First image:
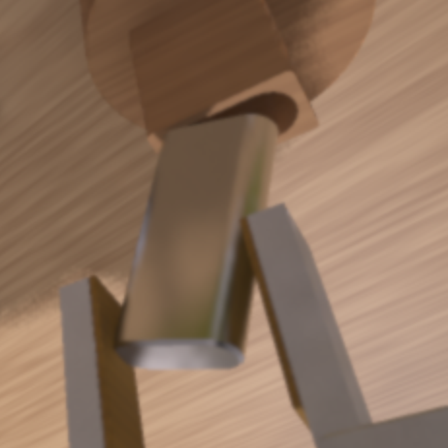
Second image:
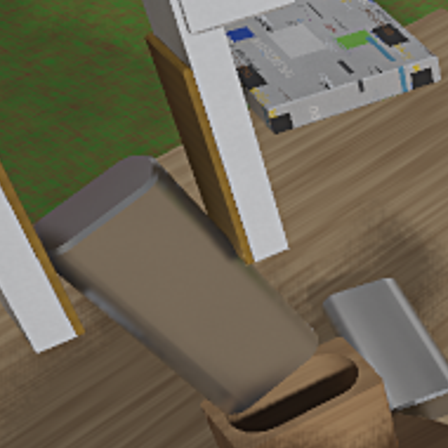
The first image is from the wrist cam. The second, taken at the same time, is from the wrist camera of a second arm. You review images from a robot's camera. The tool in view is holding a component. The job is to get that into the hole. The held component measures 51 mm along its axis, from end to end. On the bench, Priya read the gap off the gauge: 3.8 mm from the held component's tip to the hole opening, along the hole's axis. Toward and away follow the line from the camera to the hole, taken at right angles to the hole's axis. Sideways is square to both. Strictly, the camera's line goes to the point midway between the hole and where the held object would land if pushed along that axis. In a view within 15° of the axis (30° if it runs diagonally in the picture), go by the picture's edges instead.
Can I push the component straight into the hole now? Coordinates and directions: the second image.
No. Tilt the component's back end 19 degrees right and 6 degrees away from the camera, pivoting on its tip. Move the component 3 mm right and 3 mm towards the camera. Then slide it straight in.
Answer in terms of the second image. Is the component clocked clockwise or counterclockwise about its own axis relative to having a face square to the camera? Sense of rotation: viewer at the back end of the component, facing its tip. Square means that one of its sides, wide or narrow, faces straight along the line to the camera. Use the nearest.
clockwise
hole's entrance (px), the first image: (231, 131)
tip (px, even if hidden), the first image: (218, 135)
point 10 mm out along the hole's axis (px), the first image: (241, 163)
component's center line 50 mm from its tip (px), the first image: (175, 352)
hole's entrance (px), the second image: (293, 391)
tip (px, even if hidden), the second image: (269, 371)
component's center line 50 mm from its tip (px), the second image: (96, 206)
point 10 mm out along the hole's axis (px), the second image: (281, 355)
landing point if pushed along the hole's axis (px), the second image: (273, 385)
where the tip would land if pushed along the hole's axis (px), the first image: (214, 123)
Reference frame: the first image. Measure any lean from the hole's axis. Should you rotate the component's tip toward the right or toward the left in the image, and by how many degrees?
Toward the left, 19°
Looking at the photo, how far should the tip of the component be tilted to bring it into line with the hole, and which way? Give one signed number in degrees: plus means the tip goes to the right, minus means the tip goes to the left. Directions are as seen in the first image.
-19°
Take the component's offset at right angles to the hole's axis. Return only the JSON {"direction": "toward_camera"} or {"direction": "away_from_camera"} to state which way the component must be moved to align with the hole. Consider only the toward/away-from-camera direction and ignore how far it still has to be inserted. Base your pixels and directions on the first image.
{"direction": "away_from_camera"}
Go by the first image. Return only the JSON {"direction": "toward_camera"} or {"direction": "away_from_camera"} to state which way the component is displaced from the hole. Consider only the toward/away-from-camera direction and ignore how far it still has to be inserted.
{"direction": "toward_camera"}
